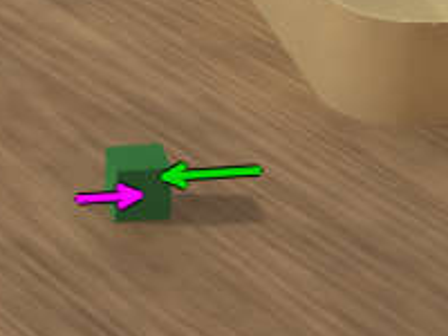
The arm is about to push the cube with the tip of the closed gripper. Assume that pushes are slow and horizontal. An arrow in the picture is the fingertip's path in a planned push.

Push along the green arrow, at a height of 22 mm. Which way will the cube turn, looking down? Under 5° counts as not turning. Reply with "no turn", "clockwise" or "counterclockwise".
clockwise
